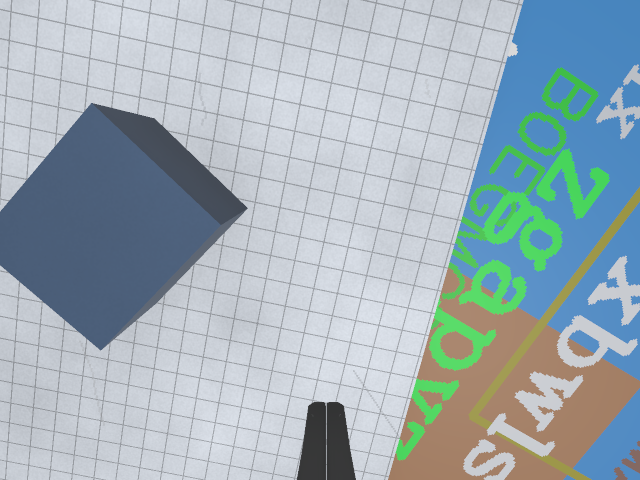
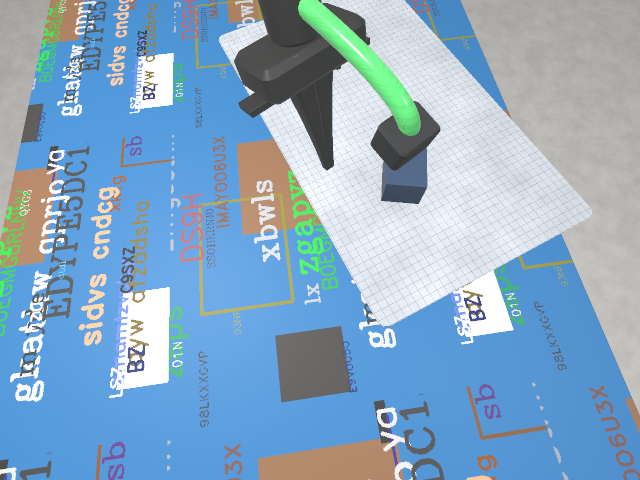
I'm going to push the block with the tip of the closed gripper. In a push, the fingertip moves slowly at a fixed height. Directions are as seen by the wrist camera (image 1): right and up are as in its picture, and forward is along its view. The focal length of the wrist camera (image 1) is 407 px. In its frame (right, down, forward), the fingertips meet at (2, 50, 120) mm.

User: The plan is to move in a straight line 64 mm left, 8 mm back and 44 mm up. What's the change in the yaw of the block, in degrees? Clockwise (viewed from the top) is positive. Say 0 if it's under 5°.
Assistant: 35

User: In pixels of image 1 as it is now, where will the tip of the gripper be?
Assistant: (95, 261)

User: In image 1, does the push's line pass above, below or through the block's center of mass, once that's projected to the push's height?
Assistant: Below it
